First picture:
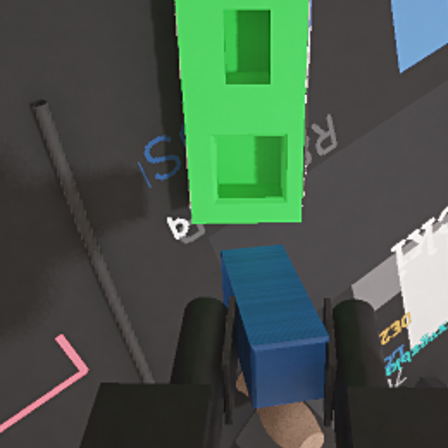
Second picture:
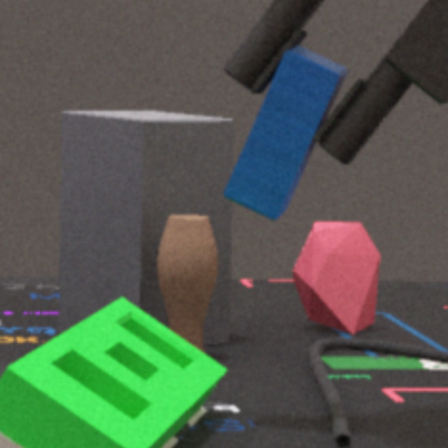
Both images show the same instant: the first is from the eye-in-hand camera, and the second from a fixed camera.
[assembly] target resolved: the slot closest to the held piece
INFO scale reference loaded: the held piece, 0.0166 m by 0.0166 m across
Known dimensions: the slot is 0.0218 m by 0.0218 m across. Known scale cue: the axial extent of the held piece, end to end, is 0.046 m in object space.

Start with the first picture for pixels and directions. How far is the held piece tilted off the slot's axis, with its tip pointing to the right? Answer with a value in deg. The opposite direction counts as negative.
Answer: -9.7

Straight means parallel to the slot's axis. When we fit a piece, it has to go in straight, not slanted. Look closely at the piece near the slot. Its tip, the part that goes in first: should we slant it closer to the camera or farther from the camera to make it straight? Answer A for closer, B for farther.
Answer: A

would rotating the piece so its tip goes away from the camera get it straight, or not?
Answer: no

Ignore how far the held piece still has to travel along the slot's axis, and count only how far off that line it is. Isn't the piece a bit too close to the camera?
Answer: No

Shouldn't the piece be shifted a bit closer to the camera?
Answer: Yes
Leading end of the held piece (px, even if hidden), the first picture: (251, 273)
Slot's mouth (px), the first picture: (249, 169)
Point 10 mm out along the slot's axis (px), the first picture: (249, 183)
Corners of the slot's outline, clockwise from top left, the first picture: (214, 138), (283, 137), (282, 199), (217, 200)
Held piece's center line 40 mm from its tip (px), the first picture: (284, 358)
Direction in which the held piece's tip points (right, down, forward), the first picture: [-0.21, -0.47, 0.85]
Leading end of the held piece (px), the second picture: (253, 205)
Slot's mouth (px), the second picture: (158, 340)
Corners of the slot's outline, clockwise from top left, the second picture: (119, 324), (134, 313), (196, 356), (183, 368)
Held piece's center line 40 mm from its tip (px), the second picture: (309, 78)
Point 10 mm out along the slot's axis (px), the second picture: (178, 312)
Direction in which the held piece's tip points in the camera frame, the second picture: [-0.42, 0.87, 0.25]
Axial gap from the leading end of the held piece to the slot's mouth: 46.3 mm
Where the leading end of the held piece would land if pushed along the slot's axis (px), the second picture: (164, 336)
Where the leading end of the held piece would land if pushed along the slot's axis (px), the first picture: (249, 195)
